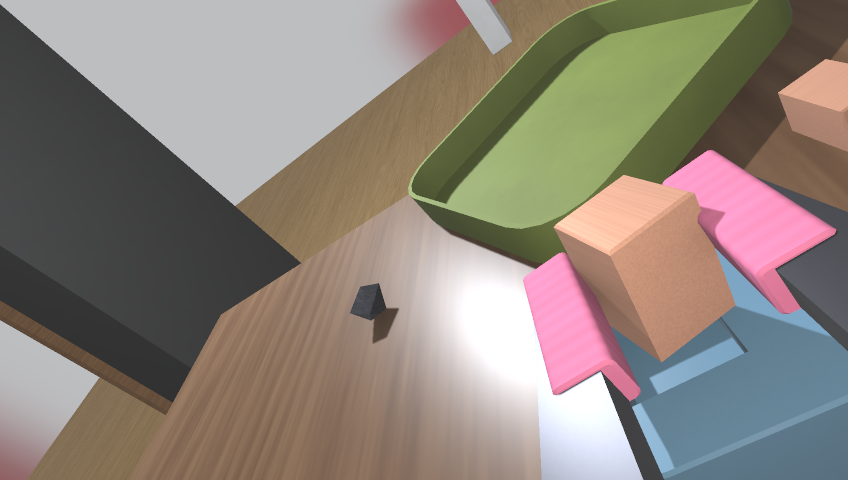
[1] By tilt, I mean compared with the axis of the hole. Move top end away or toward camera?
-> toward

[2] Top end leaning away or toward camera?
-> away

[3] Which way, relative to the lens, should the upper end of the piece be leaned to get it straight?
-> Toward the lens

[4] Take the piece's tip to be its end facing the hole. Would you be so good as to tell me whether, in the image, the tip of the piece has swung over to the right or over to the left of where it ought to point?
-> It has swung 8° over to the left.

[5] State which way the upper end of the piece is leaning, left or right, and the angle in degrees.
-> Right, 8 degrees

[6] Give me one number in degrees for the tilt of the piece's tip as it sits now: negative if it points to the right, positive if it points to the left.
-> +8°

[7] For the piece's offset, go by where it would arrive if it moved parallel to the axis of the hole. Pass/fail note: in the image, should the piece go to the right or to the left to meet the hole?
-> To the left

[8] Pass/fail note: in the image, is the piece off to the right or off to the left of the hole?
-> Off to the right

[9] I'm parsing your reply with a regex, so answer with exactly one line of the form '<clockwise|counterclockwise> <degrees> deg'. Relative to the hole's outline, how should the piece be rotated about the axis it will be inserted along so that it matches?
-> clockwise 20 deg

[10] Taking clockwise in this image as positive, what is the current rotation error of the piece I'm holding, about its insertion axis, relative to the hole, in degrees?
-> -20°

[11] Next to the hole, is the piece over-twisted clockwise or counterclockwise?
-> counterclockwise

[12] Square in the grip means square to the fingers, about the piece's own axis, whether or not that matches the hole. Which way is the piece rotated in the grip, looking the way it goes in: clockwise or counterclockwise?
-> counterclockwise
